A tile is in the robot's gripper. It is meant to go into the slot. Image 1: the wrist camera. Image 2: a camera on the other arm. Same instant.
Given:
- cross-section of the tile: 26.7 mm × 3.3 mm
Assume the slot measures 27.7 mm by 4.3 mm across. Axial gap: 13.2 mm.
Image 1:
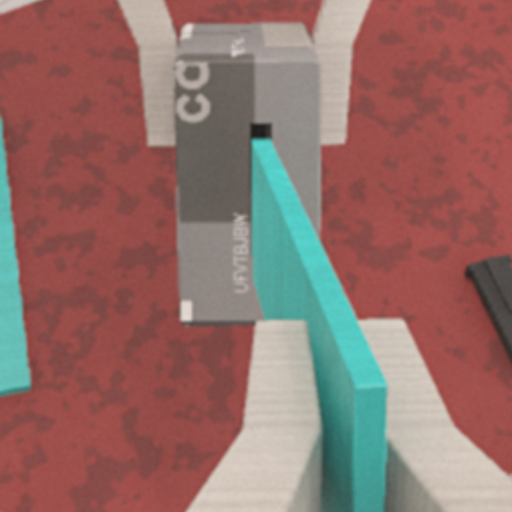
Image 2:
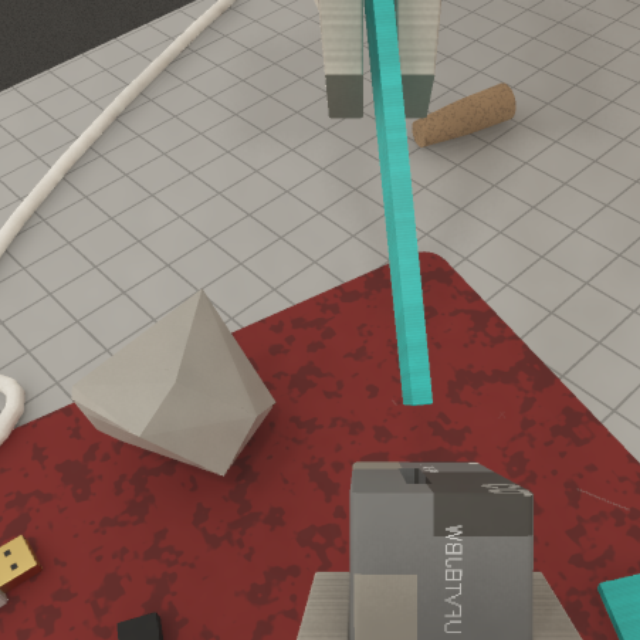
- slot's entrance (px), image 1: [261, 191]
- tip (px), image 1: [261, 209]
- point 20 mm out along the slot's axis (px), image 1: [265, 229]
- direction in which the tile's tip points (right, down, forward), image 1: [-0.10, -0.25, 0.96]
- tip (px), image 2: [416, 404]
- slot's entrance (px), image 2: [413, 475]
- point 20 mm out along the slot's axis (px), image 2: [413, 367]
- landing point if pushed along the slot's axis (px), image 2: [416, 475]
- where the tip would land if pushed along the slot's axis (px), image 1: [258, 185]
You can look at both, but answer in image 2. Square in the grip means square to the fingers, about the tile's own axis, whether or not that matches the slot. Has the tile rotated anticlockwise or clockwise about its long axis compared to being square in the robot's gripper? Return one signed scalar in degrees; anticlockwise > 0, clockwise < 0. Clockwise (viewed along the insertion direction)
0
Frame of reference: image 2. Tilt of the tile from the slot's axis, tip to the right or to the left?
right
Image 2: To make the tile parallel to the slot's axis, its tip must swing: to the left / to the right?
left
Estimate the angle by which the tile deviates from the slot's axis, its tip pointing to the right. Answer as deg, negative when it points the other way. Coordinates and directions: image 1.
-6
